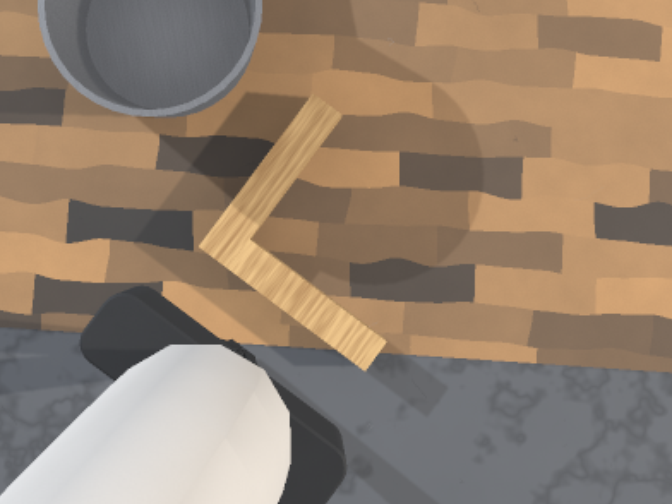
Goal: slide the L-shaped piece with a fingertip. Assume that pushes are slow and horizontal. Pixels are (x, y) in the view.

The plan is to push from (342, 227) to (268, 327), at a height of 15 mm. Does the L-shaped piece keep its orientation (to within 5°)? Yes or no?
No
